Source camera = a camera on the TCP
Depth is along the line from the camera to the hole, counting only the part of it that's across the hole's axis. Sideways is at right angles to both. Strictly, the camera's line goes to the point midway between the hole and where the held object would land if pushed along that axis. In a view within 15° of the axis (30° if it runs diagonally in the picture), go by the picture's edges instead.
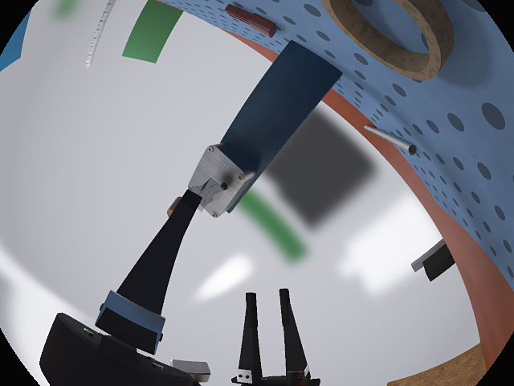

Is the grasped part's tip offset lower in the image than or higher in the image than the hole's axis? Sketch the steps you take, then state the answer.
Leading end at (219, 185), hole at (224, 186)
Gap along the axis ≈ 3.7 mm
Pushed straight in, it lands at (221, 184)
Its miss has a component of 2.6 px up in the image
Scale that way ≈ 0.99 px/mm
Offset = 2.6 / 0.99 = 2.6 mm
Final answer: Higher

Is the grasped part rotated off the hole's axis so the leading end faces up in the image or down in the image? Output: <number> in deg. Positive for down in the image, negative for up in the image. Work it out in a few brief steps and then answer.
Leading end at (219, 185)
20 mm back along its center line: (207, 192)
If it were straight, that would be at (207, 192)
The difference has a component of 0.3 px down in the image
At about 1.09 px/mm, that's 0.3 / 1.09 = 0.3 mm
Its tail end leans asin(0.3 / 20) = 1° that way, so its leading end points up in the image
Final answer: -1

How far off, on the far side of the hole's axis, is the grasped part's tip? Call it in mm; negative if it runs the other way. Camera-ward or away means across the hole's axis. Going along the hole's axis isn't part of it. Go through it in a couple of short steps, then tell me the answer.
Leading end at (219, 185), hole at (224, 186)
Gap along the axis ≈ 3.7 mm
Pushed straight in, it lands at (221, 184)
Its miss has a component of 1.5 px farther from the camera
Scale that way ≈ 0.76 px/mm
Offset = 1.5 / 0.76 = 2.0 mm
Final answer: 2.0
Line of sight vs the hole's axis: 39 degrees
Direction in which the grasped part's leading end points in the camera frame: [0.37, -0.34, 0.86]
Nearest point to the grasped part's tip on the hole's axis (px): (222, 187)
